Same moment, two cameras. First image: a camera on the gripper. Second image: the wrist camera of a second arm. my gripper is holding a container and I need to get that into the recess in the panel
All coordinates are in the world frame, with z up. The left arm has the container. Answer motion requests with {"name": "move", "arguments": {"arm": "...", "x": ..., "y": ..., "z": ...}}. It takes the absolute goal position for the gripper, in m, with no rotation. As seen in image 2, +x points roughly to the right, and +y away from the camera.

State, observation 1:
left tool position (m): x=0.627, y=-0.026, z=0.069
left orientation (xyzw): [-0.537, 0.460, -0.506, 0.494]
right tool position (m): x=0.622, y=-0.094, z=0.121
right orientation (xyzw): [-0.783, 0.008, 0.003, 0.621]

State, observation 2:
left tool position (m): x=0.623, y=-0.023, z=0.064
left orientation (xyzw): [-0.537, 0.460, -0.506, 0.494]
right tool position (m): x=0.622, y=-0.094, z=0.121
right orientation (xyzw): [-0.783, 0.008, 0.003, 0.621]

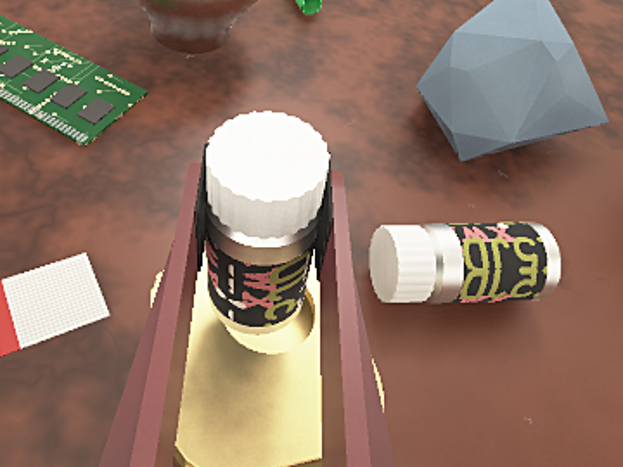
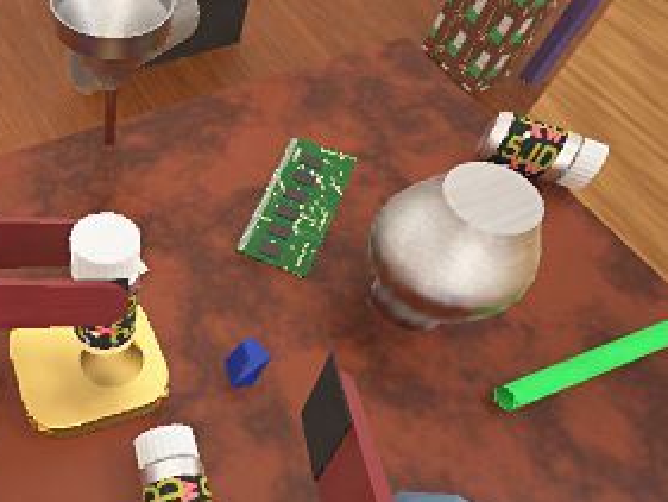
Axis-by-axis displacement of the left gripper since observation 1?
x=-0.004, y=0.003, z=-0.005

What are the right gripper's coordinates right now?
x=0.622, y=-0.094, z=0.121

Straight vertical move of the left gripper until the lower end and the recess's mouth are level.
{"name": "move", "arguments": {"arm": "left", "x": 0.623, "y": -0.023, "z": 0.052}}

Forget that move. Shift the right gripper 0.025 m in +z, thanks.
{"name": "move", "arguments": {"arm": "right", "x": 0.622, "y": -0.094, "z": 0.146}}
